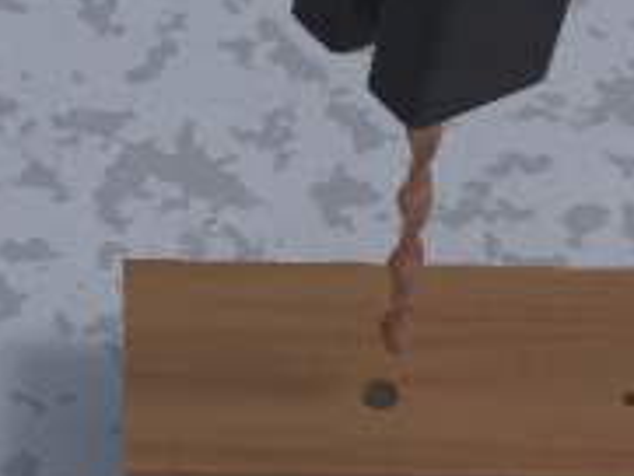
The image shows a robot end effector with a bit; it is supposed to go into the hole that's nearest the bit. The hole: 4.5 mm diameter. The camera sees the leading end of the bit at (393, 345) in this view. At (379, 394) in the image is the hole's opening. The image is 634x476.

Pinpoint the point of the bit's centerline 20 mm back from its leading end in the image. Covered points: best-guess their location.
(411, 216)
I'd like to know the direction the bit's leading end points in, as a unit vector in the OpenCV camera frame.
[-0.03, 0.59, 0.80]
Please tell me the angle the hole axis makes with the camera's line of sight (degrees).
43
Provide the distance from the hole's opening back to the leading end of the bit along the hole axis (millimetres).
8.2
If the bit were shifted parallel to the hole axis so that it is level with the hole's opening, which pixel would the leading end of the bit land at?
(386, 395)
